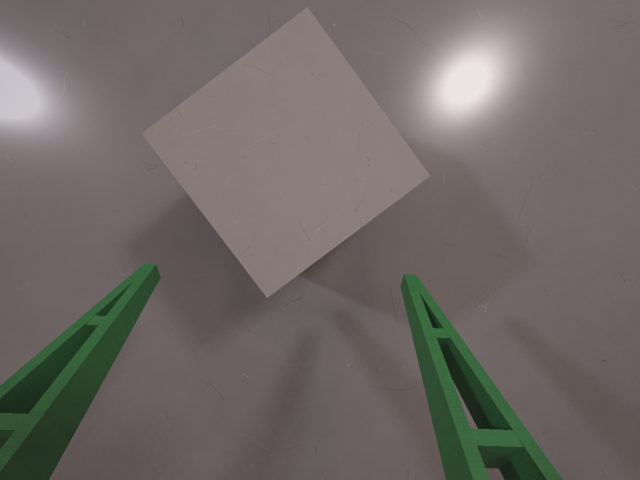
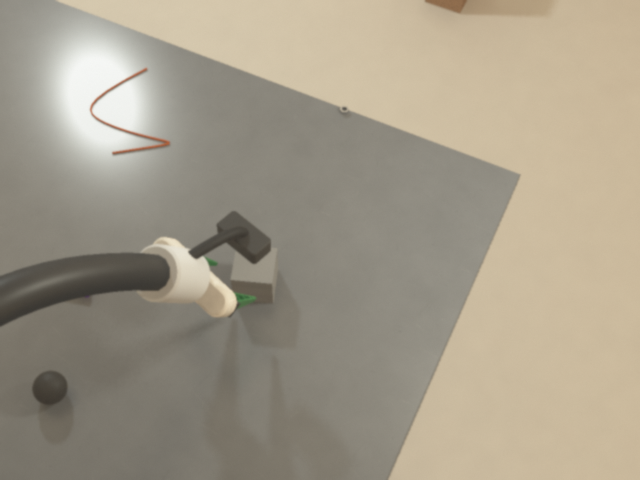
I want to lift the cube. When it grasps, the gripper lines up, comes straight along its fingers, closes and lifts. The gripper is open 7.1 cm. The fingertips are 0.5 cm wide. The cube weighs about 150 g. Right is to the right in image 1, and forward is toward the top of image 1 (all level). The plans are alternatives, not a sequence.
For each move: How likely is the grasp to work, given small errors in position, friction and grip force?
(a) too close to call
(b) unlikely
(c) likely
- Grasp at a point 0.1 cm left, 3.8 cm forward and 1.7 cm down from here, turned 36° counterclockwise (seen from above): c
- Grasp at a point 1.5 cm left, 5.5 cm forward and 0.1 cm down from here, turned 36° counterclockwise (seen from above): c
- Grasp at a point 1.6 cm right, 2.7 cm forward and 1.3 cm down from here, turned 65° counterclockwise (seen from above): a
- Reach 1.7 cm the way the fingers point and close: b
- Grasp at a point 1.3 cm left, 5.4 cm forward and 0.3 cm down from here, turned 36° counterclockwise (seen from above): c
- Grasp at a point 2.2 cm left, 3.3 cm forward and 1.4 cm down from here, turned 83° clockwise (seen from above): b
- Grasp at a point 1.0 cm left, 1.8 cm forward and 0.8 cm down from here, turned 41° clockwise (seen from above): c
